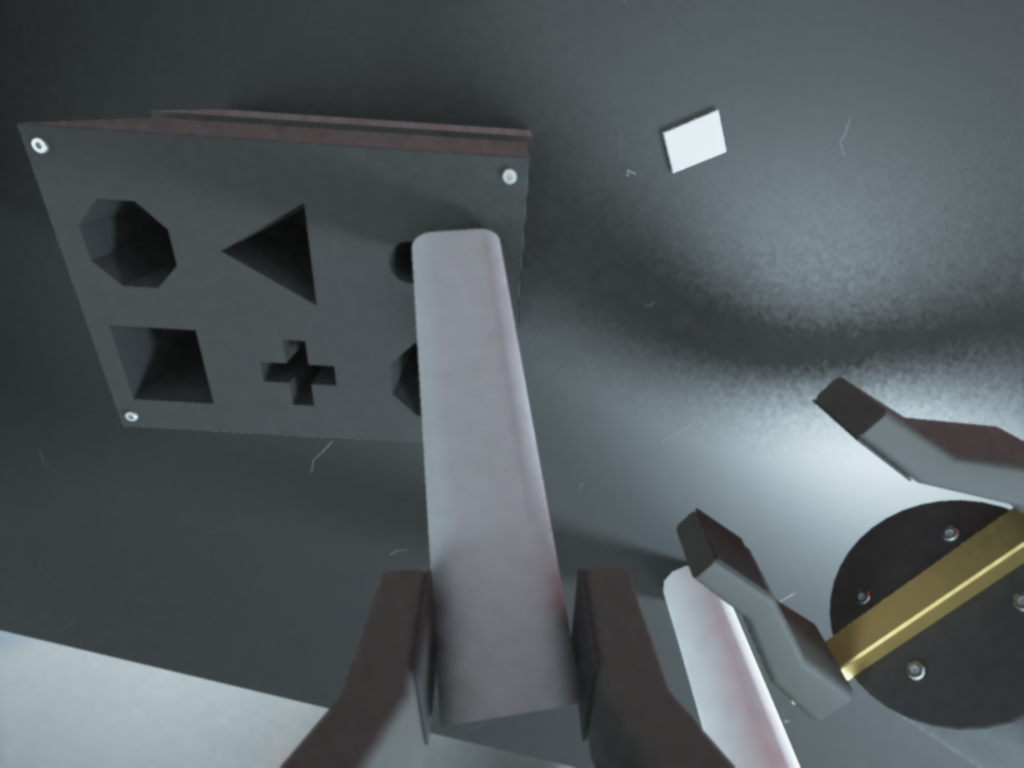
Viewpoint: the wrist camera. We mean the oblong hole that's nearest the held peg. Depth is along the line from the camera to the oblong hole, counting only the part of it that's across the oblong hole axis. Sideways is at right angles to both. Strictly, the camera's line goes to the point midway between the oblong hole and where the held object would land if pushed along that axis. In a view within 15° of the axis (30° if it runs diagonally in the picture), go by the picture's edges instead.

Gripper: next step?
Swing the held peg's back end 22° left and 24° closer to the camera, pivoting on its tip. Turn it 3° clockwise, as seen from its back end. Shift the held peg 5 mm left and 10 mm farther from the camera. Then slide it straight in.

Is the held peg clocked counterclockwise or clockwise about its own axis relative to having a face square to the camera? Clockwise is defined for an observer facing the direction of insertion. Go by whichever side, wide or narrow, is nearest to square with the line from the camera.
clockwise

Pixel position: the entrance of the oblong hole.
(431, 264)

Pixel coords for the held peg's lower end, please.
(456, 247)

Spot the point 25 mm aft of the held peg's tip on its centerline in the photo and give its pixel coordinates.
(464, 310)

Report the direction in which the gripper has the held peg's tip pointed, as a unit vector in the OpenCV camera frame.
[-0.14, -0.85, 0.51]

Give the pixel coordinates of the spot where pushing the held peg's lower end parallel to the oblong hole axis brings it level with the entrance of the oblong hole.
(458, 243)
